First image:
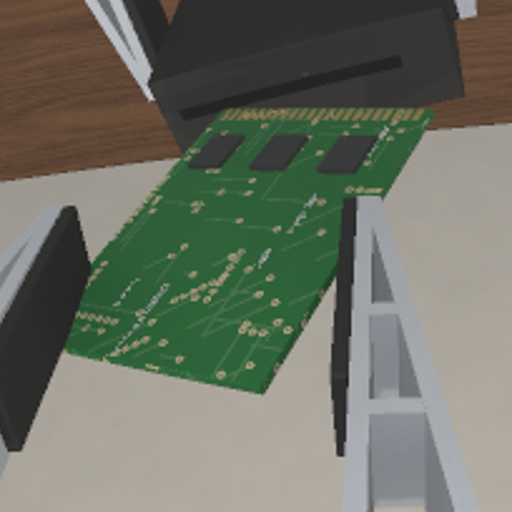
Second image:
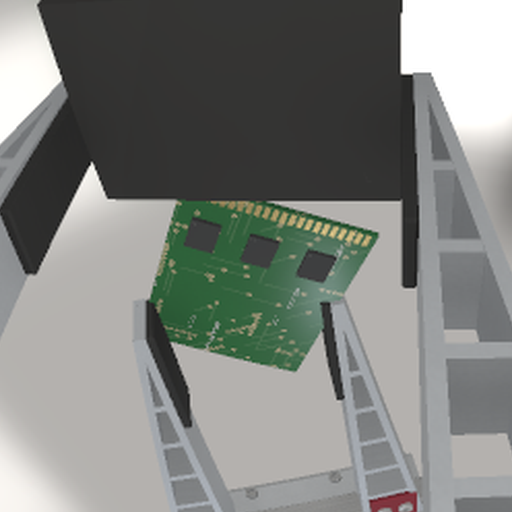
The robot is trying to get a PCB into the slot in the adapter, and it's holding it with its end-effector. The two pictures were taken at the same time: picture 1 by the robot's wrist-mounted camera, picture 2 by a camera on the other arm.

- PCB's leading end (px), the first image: (322, 111)
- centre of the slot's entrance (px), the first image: (287, 88)
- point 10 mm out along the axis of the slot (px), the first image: (283, 116)
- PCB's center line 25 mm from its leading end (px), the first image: (258, 194)
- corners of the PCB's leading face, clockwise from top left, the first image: (225, 108), (431, 108), (433, 115), (228, 115)
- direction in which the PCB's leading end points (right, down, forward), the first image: [0.39, -0.68, 0.62]
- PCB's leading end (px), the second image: (282, 207)
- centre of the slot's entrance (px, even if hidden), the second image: (239, 169)
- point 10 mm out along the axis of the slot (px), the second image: (245, 200)
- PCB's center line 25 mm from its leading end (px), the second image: (253, 273)
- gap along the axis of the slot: 12.0 mm
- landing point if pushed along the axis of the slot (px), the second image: (276, 170)
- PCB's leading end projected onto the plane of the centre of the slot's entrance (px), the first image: (325, 77)

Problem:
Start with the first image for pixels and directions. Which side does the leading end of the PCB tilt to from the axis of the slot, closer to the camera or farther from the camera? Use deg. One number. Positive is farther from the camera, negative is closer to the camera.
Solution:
-6.7

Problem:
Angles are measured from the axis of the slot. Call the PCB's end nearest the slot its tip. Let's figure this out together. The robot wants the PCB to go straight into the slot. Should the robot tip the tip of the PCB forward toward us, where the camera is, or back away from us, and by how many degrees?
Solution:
Back away from us, 6.7 degrees.

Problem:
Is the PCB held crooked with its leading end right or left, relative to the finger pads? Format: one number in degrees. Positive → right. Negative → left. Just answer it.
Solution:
23.1

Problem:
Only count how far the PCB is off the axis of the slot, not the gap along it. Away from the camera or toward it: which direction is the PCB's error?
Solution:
Toward the camera.

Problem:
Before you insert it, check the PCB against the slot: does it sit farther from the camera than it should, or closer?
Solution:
Closer

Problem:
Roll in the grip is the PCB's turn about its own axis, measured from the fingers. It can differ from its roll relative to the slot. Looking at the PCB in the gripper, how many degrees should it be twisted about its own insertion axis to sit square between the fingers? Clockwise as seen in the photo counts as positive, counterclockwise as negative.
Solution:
14.6°

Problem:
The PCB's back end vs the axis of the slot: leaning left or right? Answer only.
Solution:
left

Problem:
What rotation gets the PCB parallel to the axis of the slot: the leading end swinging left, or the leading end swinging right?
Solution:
left

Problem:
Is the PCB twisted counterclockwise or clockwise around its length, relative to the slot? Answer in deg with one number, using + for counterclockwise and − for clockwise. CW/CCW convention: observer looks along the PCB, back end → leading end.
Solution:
0.1

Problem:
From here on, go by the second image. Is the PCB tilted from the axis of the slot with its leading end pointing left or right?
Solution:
right

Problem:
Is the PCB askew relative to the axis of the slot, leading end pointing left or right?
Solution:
right
